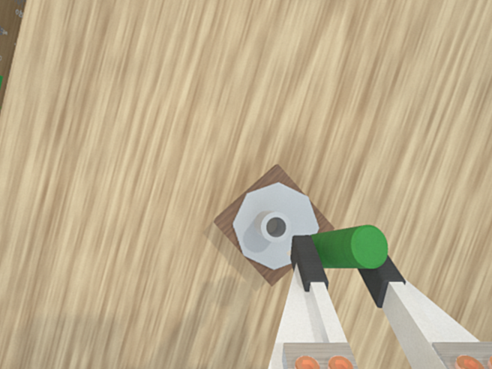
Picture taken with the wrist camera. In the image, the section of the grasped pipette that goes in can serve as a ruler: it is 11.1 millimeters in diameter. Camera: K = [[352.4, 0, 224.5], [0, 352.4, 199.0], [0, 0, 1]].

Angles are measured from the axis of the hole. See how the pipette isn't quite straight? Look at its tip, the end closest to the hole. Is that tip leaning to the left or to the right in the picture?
Left

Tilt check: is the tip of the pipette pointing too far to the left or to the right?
left

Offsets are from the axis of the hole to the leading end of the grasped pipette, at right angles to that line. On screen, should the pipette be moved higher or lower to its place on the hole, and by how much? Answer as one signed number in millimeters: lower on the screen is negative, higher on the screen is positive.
+11 mm

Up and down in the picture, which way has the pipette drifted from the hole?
Down

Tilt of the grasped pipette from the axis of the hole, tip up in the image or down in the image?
Down

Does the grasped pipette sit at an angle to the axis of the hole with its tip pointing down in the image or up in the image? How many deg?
10.7 degrees down

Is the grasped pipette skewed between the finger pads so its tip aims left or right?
Left
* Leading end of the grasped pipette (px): [288, 253]
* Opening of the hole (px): [276, 227]
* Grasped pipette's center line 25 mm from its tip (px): [314, 251]
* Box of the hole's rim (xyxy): [266, 217, 286, 237]
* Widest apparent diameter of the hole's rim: 20 px
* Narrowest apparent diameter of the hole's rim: 20 px
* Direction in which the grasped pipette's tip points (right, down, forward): [-0.28, 0.18, 0.94]

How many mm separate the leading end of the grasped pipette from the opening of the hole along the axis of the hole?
Unclear when looking along the axis: roughly 20 to 42 mm. A look from the side would settle it.
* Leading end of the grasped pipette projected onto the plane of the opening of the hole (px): [276, 245]
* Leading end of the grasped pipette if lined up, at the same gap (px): [288, 232]
